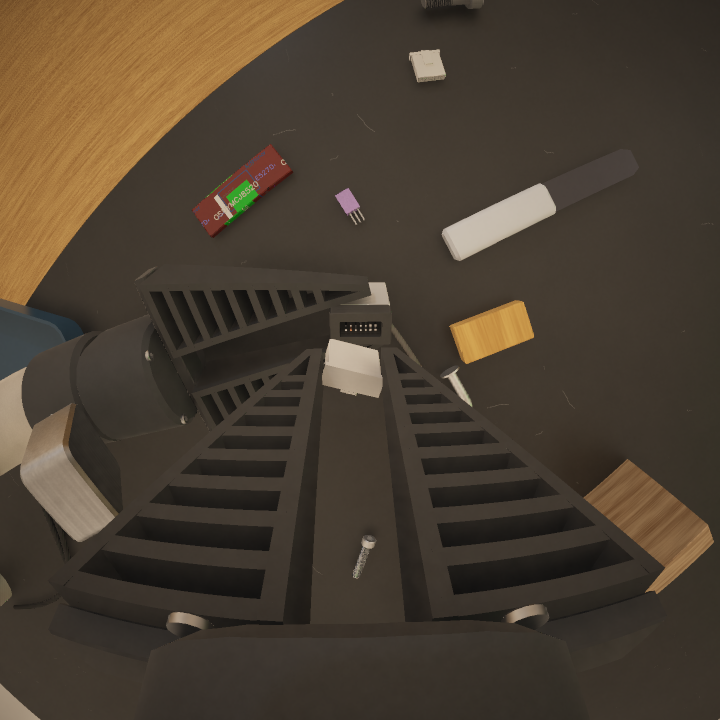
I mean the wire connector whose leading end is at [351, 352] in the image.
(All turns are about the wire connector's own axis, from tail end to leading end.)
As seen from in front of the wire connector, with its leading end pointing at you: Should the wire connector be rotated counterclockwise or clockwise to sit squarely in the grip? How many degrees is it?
17° clockwise

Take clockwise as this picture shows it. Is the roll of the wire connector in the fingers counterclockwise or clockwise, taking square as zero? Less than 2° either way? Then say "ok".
Clockwise

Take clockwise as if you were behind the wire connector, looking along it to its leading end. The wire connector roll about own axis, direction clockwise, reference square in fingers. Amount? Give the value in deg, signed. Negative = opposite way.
+17

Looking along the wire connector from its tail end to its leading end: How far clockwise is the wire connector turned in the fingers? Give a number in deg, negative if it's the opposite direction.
+17
